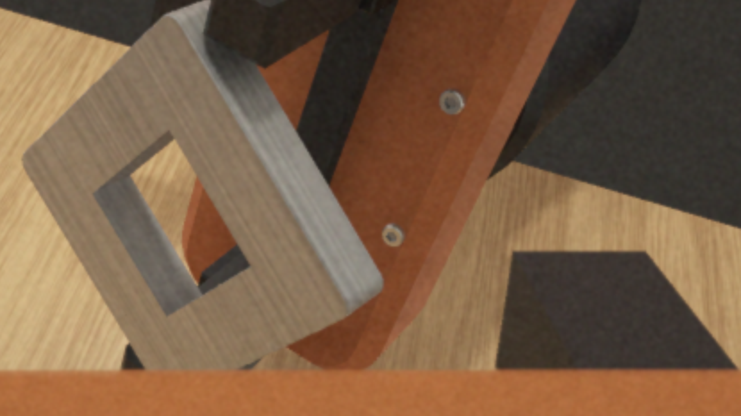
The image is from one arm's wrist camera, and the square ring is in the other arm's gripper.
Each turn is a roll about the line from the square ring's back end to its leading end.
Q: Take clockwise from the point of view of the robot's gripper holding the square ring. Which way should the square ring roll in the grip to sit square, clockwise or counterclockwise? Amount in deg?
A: Clockwise, 31°
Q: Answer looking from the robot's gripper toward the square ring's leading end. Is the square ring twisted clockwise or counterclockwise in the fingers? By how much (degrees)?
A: Counterclockwise, 31°
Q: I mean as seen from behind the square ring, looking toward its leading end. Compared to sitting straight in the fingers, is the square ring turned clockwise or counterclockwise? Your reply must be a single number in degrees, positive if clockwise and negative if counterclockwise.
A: -31
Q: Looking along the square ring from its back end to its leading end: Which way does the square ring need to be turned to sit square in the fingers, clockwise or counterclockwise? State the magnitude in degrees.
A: Clockwise, 31°
